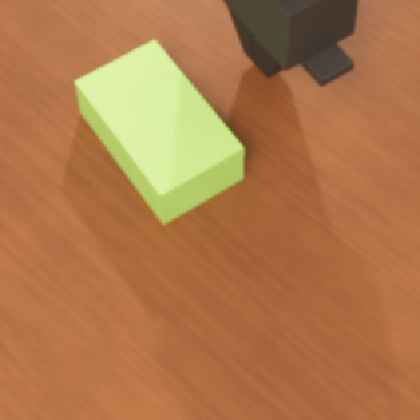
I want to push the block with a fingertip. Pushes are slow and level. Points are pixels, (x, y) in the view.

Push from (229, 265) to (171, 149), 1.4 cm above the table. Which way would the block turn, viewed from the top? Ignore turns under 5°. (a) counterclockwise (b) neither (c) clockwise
b
